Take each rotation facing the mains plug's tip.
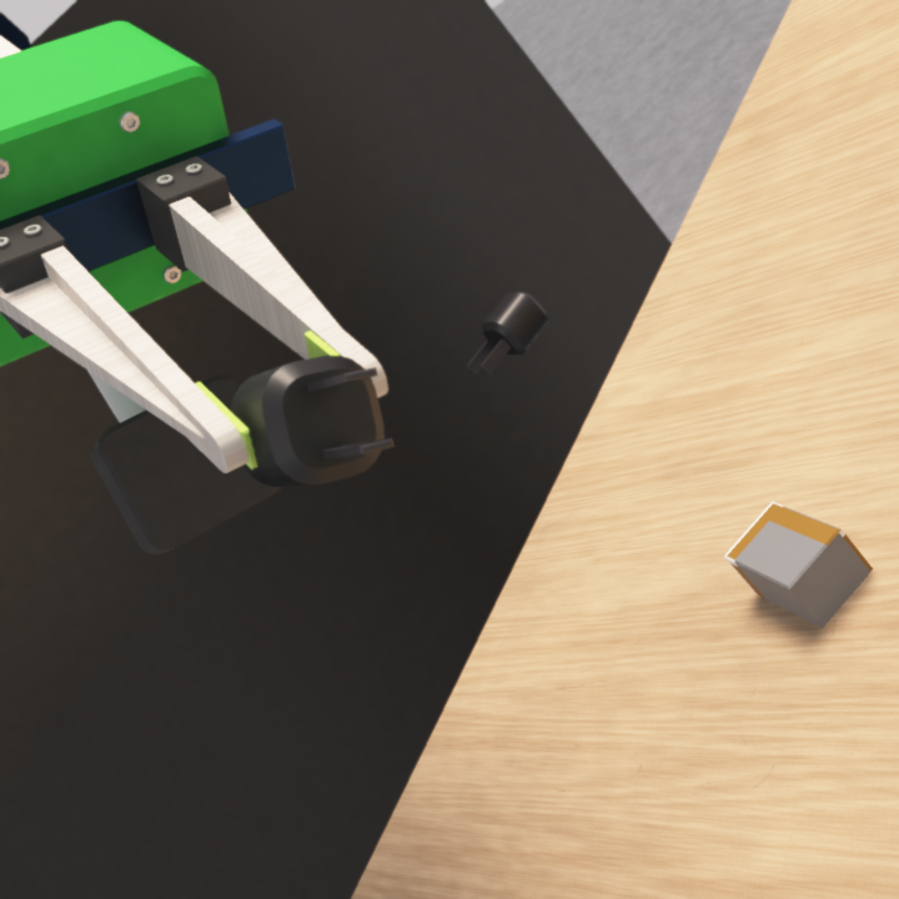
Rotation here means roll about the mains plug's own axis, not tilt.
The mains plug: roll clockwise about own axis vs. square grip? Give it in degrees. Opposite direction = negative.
13.0

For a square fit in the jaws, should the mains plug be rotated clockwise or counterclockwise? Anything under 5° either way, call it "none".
Counterclockwise

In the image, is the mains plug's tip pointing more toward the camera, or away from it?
Toward
